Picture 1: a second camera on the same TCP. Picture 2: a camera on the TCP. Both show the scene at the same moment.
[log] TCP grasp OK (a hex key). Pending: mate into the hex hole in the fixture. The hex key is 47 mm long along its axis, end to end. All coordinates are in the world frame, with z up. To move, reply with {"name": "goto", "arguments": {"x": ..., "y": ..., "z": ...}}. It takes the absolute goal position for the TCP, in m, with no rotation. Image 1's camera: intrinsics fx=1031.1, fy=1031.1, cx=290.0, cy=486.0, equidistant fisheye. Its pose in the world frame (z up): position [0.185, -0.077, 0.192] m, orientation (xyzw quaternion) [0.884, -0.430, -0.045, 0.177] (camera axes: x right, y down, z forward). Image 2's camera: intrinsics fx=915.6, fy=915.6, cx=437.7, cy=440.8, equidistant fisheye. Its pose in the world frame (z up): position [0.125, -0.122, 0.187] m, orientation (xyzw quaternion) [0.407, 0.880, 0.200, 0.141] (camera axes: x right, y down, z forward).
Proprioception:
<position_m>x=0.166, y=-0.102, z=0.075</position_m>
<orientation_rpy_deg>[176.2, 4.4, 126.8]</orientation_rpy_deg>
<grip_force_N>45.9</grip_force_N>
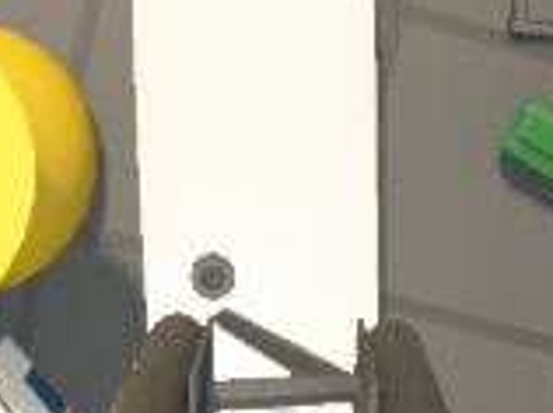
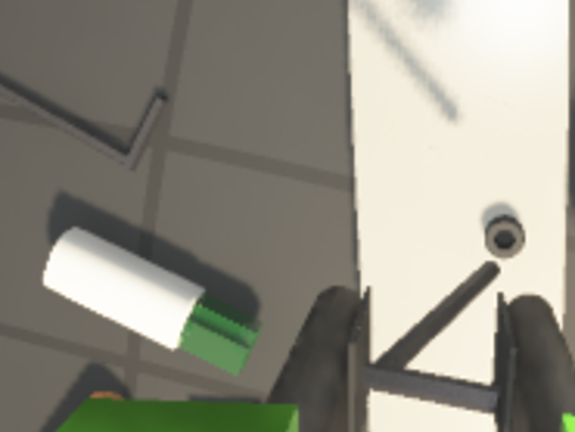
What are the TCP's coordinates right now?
x=0.166, y=-0.102, z=0.075
